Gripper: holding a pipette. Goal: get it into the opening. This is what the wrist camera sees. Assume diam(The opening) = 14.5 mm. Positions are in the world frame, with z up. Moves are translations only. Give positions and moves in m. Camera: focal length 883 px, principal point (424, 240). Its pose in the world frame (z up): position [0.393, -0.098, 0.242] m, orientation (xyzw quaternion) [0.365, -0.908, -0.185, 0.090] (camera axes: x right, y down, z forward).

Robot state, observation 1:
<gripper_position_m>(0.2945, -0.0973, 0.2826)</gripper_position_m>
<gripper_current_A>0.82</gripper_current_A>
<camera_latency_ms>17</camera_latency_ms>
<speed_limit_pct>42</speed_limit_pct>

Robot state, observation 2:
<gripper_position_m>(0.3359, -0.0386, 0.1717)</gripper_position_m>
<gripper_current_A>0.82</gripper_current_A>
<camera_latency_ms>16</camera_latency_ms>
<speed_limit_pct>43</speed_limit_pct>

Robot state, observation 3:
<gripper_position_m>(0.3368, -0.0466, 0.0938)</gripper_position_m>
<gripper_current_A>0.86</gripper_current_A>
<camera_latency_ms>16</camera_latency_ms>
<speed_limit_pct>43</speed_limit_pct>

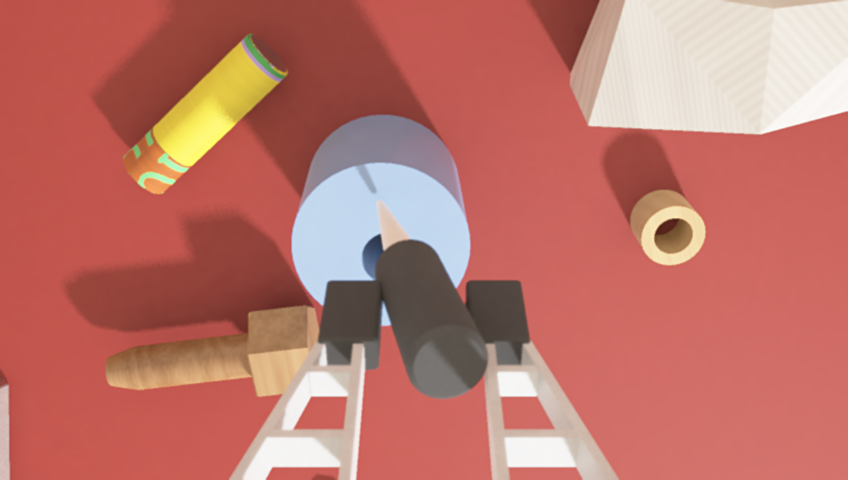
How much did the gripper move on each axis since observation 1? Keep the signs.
(0.0423, 0.0507, -0.1888)
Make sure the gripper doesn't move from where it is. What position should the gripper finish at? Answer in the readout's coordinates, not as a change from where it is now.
(0.3368, -0.0466, 0.0938)
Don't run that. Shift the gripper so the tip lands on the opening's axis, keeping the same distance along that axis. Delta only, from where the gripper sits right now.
(-0.0125, 0.0095, 0.0000)
